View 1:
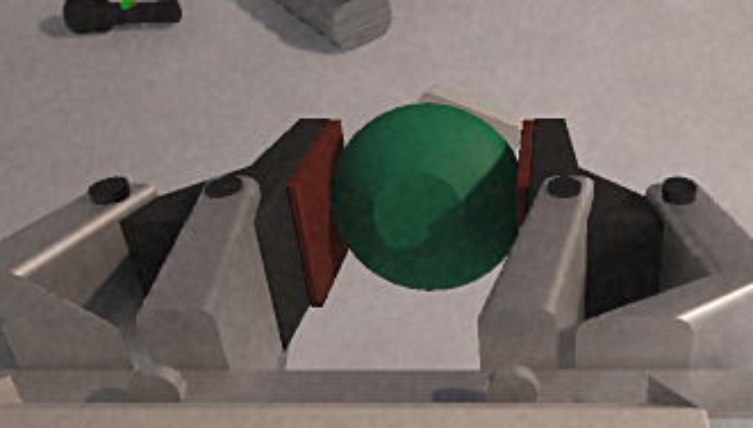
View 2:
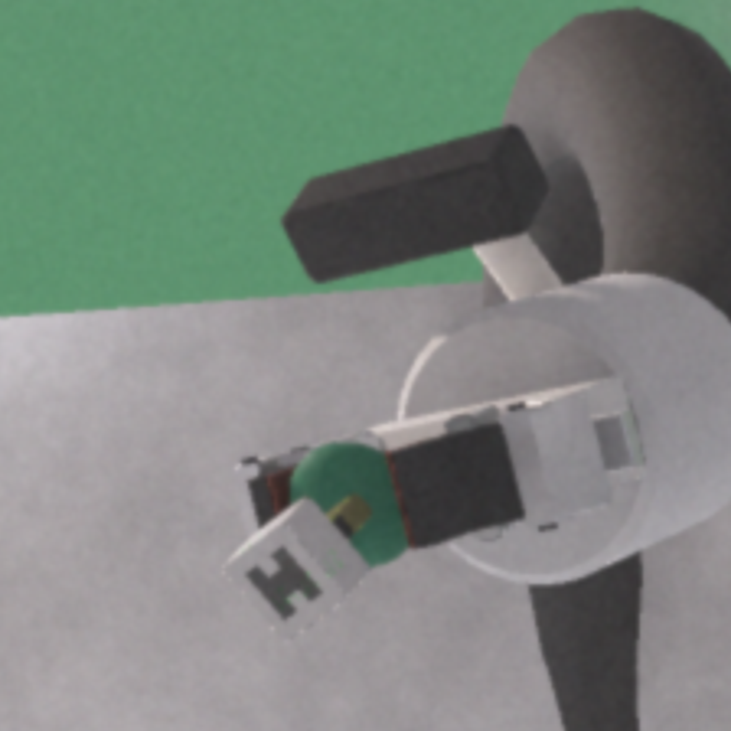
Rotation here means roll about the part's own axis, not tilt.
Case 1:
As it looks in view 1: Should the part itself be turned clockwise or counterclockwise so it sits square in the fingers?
Counterclockwise
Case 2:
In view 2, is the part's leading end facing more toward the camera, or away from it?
Toward
